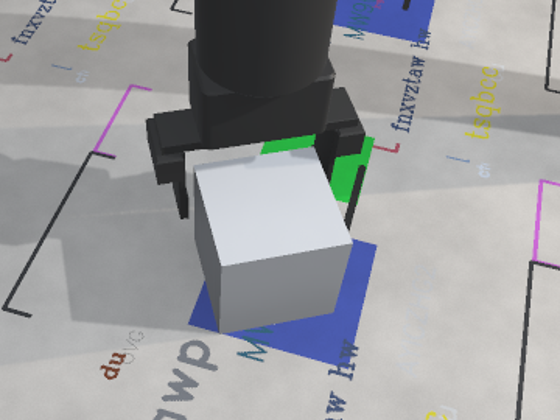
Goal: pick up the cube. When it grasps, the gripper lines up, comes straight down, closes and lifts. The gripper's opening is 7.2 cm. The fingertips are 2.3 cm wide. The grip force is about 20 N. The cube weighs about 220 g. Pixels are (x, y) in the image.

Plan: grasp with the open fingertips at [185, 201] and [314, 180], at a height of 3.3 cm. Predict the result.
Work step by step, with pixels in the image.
Way in: clear.
The fingers overlap it by 3.0 cm from their tips.
Width at the pads: 6.2 cm
Once gripped, the pads press on it head-on.
Weight: about 220 g
Center of mass: [265, 241], 3.0 cm horizontally from the middle of where it's gripped
The pads can hold that.
Answer: It's held firmly, and lifts cleanly.
